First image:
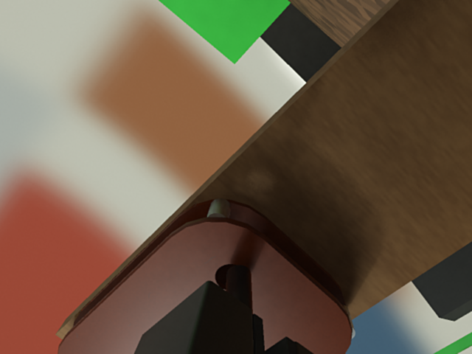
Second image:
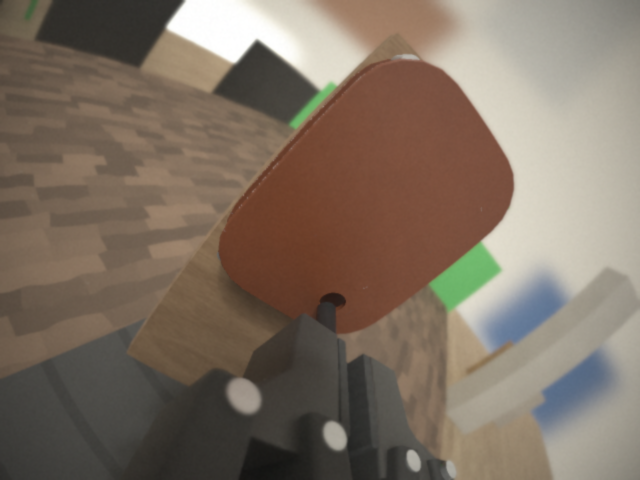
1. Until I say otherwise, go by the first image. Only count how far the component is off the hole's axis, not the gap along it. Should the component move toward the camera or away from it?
away
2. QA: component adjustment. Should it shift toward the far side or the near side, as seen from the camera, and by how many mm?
Far side, 2.0 mm
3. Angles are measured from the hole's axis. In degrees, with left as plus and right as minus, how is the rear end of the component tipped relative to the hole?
-4°
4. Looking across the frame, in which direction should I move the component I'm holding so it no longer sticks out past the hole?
To the left.
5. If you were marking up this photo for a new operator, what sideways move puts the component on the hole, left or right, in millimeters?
Left, 1.6 mm
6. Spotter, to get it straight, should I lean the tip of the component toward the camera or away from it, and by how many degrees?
Away from the camera, 4°
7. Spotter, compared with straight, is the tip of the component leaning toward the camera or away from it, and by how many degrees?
Toward the camera, 4°
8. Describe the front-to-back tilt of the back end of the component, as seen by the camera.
Leaning away from the camera
